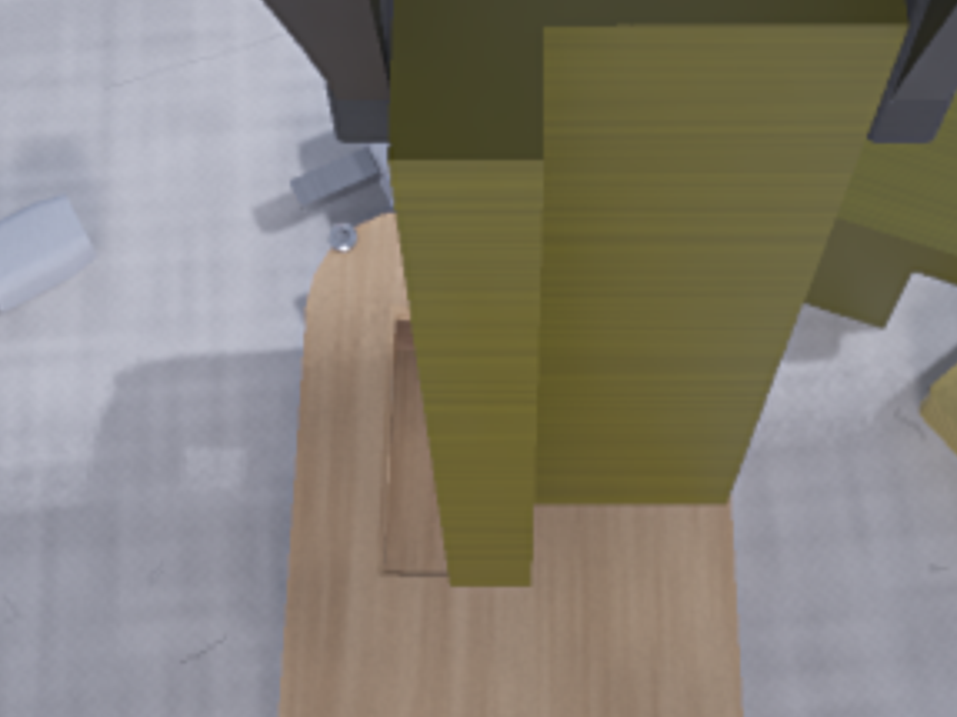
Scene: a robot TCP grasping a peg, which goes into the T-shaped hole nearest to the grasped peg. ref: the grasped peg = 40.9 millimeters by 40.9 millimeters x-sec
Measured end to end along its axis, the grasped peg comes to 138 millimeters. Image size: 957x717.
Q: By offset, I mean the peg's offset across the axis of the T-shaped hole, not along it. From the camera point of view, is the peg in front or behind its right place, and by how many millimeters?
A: In front, 5.1 mm

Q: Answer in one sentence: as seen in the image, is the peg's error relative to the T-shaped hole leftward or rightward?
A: Its error is rightward.

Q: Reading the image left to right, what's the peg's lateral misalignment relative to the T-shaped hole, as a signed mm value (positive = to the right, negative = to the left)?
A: +10.2 mm

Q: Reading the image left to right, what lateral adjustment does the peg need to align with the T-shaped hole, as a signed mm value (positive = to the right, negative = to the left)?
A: -10.2 mm
